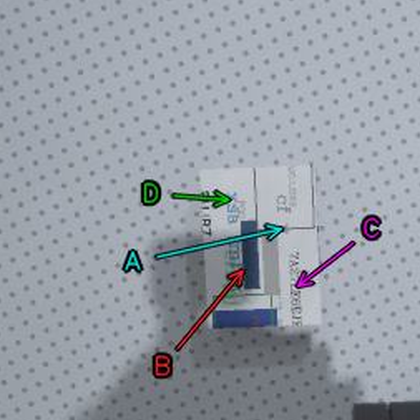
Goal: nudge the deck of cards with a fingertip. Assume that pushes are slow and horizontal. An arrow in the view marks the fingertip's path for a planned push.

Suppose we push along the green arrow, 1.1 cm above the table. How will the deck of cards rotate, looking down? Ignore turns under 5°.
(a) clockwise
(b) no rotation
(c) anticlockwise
a
